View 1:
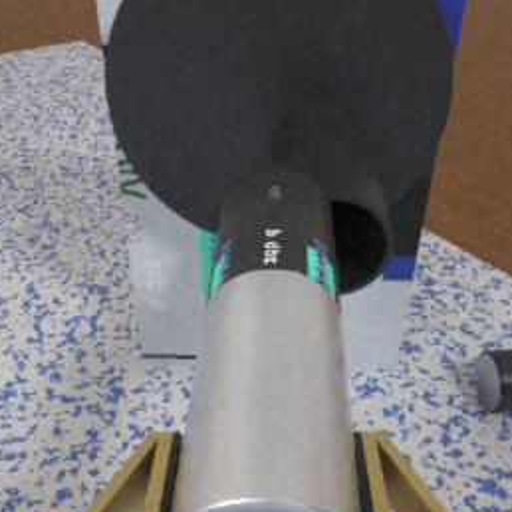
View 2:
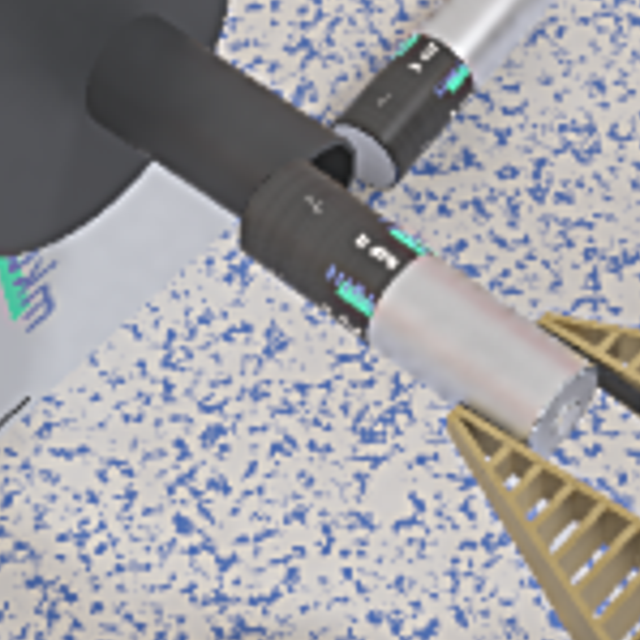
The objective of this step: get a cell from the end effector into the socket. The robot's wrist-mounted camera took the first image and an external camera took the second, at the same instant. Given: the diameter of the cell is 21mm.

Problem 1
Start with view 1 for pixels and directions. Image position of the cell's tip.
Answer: [276, 214]
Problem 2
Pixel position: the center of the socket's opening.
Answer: [332, 248]
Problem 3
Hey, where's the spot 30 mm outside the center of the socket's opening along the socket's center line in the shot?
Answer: [347, 349]
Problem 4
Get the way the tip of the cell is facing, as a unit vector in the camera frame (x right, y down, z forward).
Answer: [0.02, -0.61, 0.80]
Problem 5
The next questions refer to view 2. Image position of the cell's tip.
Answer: [274, 207]
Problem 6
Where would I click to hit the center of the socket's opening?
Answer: [316, 195]
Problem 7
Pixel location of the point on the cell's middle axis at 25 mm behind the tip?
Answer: [375, 279]
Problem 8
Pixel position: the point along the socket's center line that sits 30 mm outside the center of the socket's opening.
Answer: [436, 275]
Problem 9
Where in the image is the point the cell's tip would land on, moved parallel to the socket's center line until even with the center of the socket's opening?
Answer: [273, 206]
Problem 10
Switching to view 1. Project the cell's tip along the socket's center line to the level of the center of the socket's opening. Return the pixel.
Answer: [276, 213]
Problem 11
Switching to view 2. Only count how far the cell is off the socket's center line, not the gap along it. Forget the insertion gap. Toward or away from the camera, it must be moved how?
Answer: Away from the camera
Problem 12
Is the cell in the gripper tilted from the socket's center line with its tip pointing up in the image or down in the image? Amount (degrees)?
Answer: 2° up
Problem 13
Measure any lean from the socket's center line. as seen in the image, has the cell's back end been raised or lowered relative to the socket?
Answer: it's been lowered.
